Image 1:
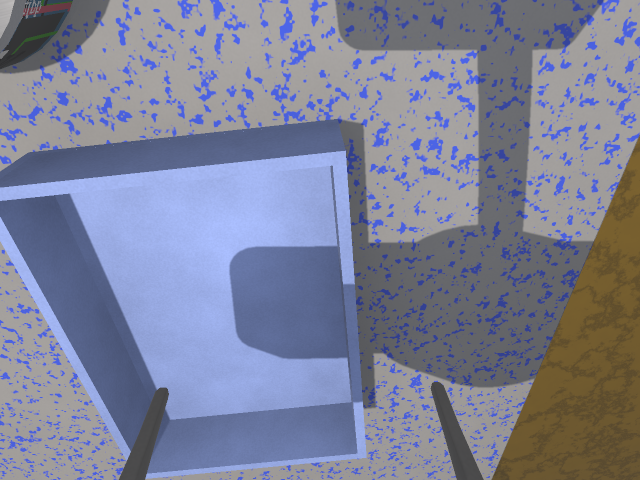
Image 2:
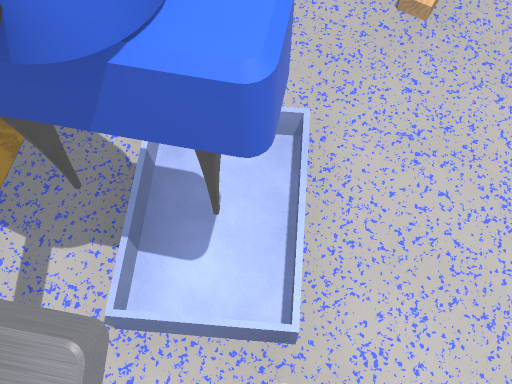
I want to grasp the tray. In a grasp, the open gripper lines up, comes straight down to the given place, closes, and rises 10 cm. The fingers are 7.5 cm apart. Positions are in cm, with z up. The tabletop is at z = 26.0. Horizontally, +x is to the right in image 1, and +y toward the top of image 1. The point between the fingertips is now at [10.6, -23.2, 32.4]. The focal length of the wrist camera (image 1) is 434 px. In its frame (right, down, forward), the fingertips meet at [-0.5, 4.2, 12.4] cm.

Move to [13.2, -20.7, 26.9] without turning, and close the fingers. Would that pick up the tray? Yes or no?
Yes

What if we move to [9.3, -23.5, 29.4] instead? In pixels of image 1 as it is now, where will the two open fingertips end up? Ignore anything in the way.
[155, 326] and [372, 323]
